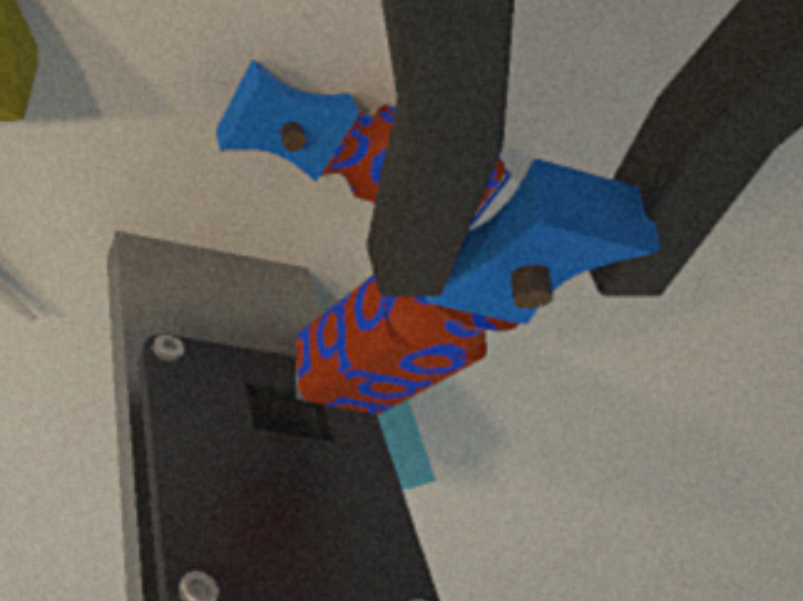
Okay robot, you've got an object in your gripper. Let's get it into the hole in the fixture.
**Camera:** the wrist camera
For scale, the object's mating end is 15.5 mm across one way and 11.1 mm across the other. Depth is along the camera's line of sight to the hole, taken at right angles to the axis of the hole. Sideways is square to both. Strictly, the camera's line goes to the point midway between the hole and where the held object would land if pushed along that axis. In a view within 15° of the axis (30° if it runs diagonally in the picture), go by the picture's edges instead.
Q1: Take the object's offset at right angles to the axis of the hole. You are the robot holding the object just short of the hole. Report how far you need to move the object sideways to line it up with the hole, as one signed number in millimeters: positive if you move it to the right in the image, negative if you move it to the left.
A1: -2.5 mm
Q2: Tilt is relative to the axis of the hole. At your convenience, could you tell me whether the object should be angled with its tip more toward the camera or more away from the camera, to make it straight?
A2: Toward
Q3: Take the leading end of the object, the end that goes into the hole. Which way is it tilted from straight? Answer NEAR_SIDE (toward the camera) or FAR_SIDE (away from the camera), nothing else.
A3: FAR_SIDE
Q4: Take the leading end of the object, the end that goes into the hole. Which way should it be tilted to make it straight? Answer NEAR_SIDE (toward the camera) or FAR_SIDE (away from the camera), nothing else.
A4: NEAR_SIDE
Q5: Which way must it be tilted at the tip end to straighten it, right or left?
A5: right
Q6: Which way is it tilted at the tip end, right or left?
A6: left
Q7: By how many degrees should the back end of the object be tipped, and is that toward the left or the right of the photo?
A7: 15.2°, toward the left.
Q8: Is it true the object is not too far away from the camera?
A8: No
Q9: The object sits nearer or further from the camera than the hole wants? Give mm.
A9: Further, 1.8 mm.
